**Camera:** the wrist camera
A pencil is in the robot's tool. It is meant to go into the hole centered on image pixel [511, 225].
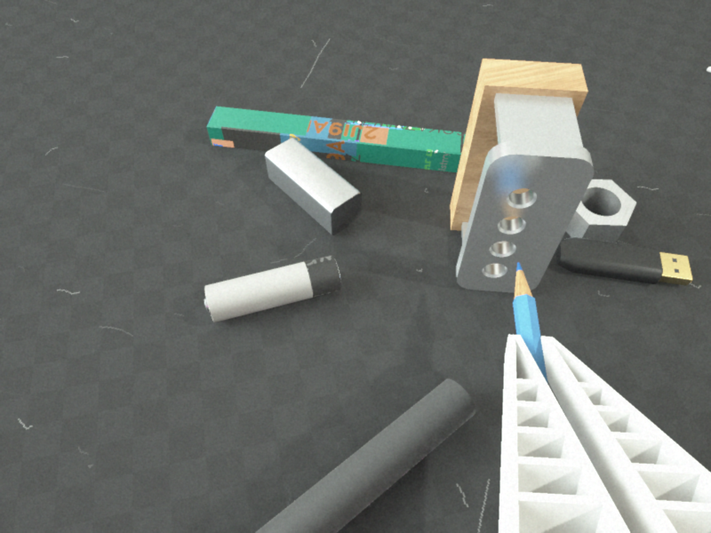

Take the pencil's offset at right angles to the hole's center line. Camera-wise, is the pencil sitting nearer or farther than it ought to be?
farther
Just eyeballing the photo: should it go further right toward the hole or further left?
It should go further left.
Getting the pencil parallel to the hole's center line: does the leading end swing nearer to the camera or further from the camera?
nearer
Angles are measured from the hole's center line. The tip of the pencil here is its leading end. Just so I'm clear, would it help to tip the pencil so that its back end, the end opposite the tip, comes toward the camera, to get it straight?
No
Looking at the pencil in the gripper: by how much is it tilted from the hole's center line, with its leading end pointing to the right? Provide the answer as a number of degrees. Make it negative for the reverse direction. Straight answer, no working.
-1.4
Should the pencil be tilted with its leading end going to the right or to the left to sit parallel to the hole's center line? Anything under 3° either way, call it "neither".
neither
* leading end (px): (518, 263)
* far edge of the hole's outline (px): (512, 232)
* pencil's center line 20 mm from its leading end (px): (525, 310)
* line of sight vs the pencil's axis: 51.4°
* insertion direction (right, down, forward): [0.09, -0.81, 0.58]
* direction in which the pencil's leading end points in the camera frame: [0.08, -0.78, 0.62]
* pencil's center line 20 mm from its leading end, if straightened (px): (523, 312)
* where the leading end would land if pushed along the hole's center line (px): (516, 247)
